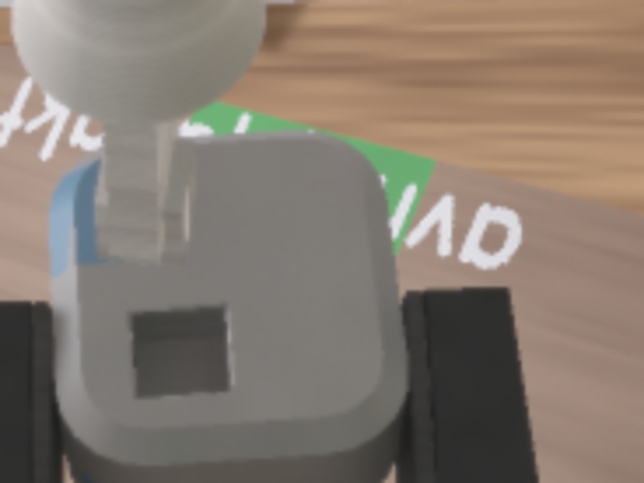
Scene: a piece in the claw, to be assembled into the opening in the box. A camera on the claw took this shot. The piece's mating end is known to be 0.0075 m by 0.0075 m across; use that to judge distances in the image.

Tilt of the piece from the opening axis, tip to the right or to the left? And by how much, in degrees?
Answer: left, 1 degree

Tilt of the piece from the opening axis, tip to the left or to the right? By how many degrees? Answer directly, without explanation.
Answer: left, 1 degree

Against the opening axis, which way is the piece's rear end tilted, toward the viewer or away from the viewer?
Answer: away

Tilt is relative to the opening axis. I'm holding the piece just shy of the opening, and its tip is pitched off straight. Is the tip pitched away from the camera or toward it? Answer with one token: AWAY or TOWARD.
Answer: TOWARD

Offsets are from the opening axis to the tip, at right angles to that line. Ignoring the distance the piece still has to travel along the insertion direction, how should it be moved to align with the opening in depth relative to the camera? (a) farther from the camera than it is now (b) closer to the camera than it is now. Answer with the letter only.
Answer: b

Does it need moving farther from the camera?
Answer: No.

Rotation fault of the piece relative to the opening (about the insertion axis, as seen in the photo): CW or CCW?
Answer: CW

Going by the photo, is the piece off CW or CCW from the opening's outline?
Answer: It's off 11° CW.

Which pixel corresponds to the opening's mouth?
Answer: [180, 350]

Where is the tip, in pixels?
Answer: [146, 228]

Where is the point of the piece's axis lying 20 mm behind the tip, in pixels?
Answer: [142, 94]

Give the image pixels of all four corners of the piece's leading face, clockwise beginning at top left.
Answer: [110, 188], [194, 197], [184, 269], [97, 260]

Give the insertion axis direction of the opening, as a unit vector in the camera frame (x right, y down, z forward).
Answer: [0.01, 0.49, 0.87]

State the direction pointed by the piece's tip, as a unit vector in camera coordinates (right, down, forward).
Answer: [-0.01, 0.51, 0.86]

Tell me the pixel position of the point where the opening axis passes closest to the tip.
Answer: [178, 298]

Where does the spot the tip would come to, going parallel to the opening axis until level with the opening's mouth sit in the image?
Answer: [150, 282]

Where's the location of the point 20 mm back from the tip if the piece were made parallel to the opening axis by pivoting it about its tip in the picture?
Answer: [138, 100]
